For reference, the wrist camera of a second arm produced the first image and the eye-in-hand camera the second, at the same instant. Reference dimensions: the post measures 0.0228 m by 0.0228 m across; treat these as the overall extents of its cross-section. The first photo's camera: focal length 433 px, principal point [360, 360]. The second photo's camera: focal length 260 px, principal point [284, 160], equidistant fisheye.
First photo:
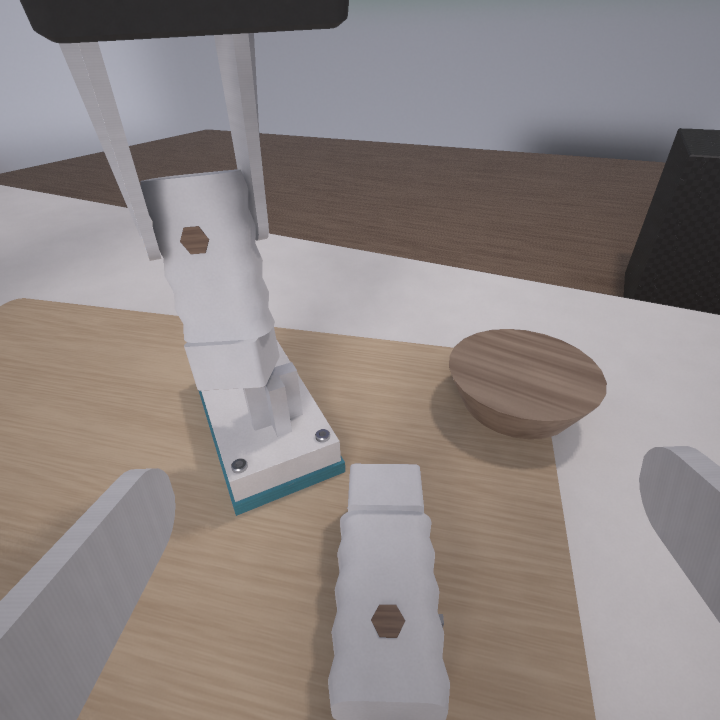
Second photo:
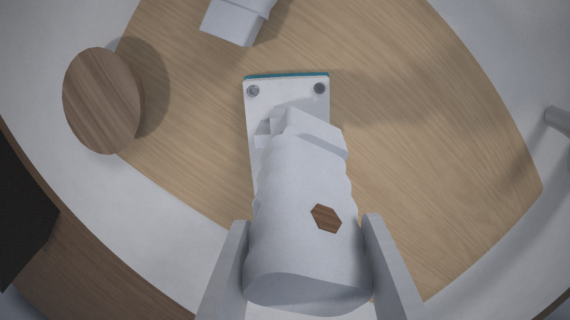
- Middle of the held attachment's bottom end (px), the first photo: [240, 372]
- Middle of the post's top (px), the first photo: [268, 373]
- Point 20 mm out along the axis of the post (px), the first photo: [261, 334]
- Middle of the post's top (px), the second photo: [278, 140]
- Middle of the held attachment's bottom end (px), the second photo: [302, 141]
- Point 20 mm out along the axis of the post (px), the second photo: [275, 158]
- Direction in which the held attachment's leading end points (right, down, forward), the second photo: [0.03, -0.56, 0.83]
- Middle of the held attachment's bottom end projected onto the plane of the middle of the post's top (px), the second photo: [301, 137]
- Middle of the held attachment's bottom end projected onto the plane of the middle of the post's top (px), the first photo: [243, 383]
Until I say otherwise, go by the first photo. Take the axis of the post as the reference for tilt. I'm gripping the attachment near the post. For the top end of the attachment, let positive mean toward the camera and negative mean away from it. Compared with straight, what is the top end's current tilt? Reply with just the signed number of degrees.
-10
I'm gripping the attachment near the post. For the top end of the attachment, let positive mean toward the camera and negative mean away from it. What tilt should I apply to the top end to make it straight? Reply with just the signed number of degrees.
10
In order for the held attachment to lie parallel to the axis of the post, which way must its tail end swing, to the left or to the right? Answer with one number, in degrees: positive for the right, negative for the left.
+1
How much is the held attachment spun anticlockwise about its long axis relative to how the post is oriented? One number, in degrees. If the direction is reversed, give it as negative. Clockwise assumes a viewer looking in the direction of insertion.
-29
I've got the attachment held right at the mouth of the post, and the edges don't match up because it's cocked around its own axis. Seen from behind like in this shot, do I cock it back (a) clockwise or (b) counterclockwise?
b
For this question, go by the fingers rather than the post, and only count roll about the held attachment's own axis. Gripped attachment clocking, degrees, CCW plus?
-31°
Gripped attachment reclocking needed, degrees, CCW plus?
+31°
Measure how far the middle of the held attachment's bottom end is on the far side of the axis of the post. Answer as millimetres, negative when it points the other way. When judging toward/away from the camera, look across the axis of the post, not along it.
-3.1
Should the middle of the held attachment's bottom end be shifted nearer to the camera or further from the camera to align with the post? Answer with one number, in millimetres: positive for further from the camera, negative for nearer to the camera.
+3.1
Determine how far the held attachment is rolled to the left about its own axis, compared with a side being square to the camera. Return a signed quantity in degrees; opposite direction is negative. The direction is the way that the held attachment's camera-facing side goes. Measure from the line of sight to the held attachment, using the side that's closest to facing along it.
+23
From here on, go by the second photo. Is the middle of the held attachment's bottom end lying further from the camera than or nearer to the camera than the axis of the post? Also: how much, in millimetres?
2.4 mm nearer
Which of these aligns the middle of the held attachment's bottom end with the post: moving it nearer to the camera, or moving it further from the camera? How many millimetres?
2.4 mm further
